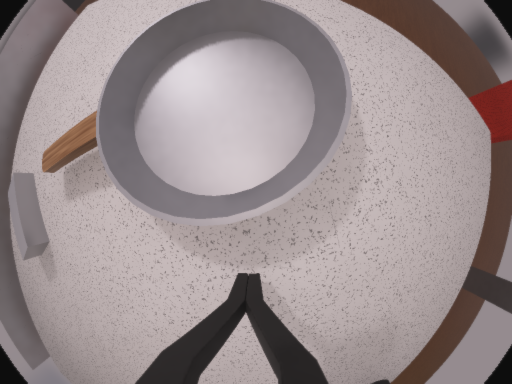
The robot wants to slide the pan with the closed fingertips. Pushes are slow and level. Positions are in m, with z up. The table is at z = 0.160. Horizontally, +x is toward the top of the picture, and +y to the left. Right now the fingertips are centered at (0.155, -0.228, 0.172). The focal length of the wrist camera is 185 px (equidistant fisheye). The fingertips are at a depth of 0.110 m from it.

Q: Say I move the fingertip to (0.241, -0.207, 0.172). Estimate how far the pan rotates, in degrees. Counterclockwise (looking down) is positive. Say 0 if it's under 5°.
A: 0

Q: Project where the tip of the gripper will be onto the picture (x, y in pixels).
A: (214, 143)

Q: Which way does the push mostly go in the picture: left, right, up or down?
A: up

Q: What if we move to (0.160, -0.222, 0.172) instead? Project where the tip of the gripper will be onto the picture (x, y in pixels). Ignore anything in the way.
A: (239, 272)

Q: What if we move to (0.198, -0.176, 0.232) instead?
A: (100, 231)
